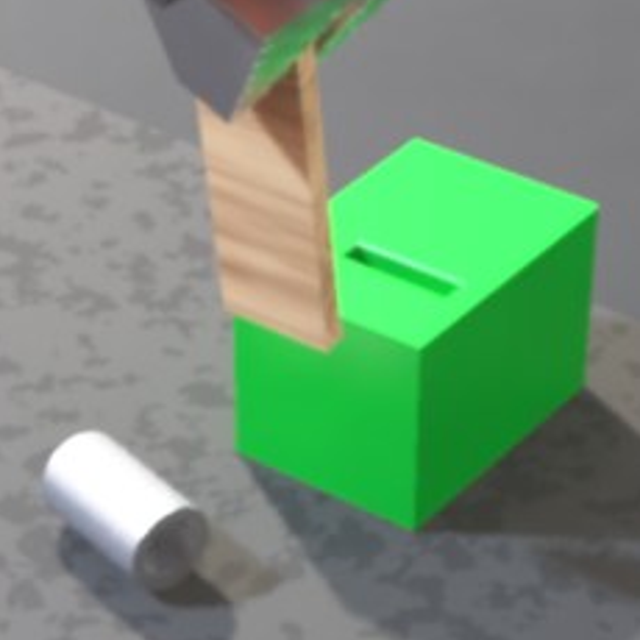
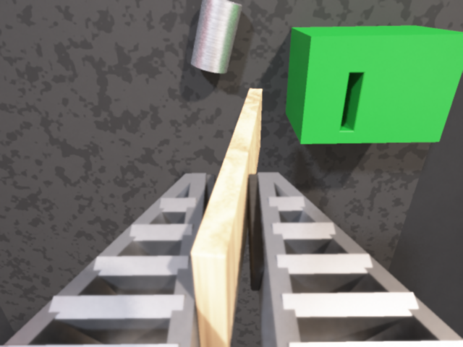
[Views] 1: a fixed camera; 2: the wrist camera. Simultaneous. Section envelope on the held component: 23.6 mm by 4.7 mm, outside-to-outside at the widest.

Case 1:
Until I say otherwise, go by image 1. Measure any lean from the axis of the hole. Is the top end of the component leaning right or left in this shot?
Left.
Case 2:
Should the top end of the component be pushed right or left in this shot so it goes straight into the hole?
Right.
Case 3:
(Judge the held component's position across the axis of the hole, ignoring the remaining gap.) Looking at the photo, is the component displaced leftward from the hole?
Yes
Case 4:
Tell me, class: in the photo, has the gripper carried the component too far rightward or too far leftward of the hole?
It has carried it too far leftward.
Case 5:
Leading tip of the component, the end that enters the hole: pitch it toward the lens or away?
Toward the lens
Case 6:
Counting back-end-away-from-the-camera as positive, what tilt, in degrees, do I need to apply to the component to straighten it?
7 degrees
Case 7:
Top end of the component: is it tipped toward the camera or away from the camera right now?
toward
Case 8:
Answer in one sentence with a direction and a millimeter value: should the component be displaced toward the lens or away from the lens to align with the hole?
It should be displaced 34.9 mm away from the lens.
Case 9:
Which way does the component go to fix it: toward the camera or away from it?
Away from the camera, 34.9 mm.
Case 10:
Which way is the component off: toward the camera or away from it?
Toward the camera, 34.9 mm.
